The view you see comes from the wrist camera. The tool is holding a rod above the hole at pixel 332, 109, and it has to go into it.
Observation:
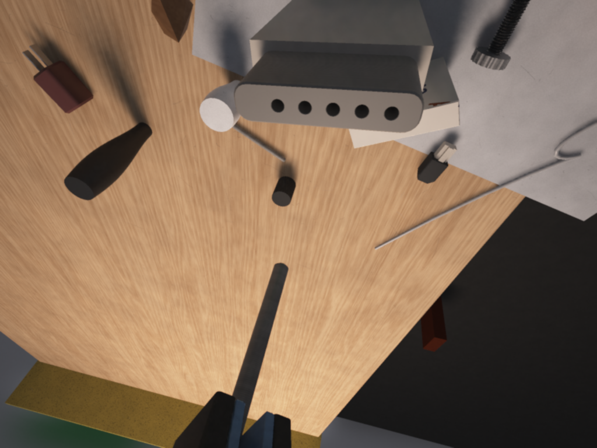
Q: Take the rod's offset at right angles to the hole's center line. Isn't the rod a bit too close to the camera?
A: No

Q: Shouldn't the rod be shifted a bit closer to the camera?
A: Yes

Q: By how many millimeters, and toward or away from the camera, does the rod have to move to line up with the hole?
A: 23.0 mm toward the camera.

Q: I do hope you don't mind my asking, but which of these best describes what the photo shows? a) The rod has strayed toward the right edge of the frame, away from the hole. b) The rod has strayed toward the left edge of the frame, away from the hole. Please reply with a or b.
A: b
